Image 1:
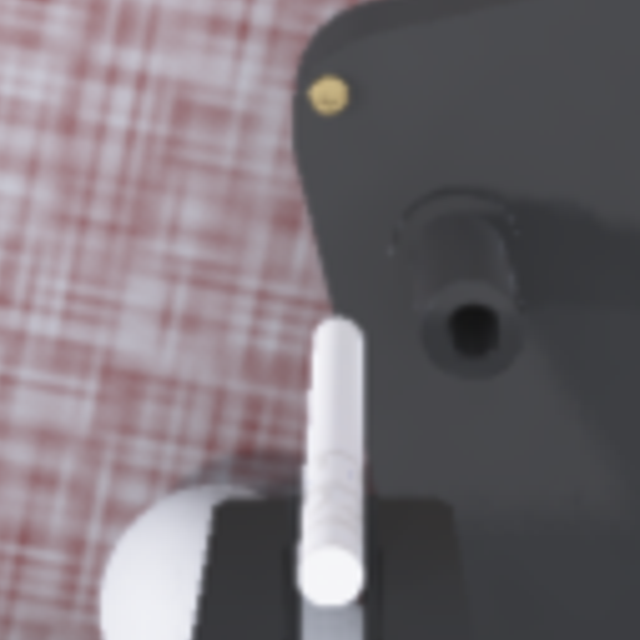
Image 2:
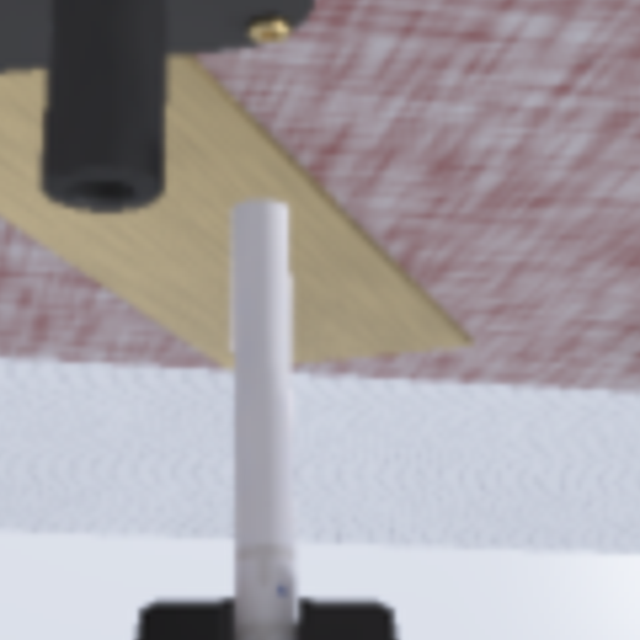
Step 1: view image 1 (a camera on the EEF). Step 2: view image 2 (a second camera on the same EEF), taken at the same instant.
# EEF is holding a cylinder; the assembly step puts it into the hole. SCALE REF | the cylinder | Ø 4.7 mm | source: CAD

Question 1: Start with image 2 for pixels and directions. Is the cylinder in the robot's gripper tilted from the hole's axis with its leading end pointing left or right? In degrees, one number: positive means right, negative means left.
-1
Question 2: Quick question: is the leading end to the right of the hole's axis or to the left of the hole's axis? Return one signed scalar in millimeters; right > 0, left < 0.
+13.4
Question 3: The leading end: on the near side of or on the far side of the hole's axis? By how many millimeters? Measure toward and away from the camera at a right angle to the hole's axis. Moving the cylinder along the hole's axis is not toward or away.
1.0 mm to the near side
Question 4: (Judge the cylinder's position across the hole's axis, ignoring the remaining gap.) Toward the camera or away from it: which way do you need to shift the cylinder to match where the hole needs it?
Away
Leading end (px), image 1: (338, 341)
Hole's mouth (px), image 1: (473, 331)
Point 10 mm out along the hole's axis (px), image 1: (482, 371)
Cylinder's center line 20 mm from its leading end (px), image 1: (335, 433)
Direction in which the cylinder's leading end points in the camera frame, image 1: [0.02, -0.14, 0.99]
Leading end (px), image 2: (260, 209)
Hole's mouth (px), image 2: (101, 193)
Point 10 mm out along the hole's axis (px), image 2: (96, 308)
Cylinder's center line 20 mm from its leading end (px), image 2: (263, 449)
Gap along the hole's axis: 1.6 mm
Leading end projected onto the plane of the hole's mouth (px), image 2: (260, 191)
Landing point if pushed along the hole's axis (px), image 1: (338, 334)
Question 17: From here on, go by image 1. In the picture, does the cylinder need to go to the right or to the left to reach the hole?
It needs to go to the right.
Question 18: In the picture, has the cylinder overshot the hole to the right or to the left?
It has overshot to the left.
